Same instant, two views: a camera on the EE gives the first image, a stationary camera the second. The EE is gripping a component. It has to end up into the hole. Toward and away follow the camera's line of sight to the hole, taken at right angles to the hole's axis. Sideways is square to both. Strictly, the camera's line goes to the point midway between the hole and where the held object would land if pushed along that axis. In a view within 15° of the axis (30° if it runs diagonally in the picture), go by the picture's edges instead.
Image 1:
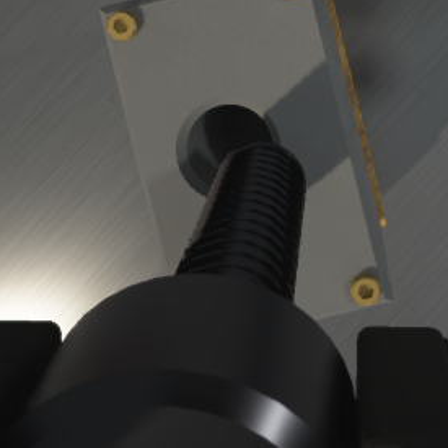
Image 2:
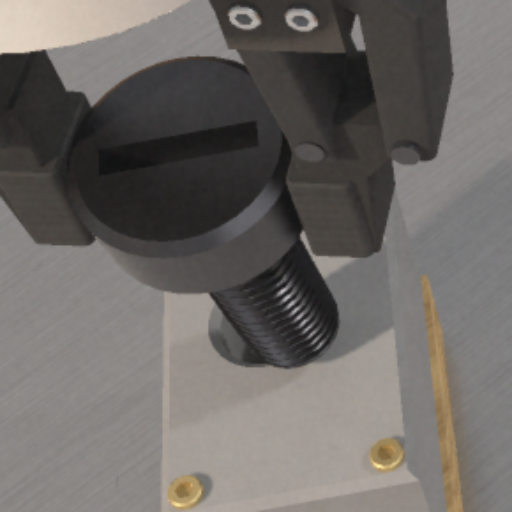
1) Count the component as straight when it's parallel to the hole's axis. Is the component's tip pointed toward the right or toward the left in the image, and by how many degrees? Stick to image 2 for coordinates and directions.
Toward the right, 5°
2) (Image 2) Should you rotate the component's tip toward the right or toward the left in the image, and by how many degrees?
Toward the left, 5°
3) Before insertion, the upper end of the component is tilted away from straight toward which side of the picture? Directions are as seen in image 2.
Left
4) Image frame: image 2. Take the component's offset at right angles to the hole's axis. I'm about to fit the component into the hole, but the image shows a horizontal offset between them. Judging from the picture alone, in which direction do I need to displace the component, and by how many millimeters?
Left, 4.7 mm.
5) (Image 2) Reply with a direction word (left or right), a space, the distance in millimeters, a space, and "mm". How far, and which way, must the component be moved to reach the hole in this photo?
left 4.7 mm
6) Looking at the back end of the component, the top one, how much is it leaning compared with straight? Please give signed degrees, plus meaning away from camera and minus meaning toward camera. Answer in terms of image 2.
-9°
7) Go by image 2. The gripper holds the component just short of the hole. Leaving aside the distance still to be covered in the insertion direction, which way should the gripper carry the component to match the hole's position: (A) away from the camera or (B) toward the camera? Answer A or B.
A
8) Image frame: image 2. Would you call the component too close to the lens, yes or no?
Yes
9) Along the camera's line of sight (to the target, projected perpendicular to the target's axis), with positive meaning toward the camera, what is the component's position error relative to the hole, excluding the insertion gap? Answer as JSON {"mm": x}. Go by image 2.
{"mm": 9.2}
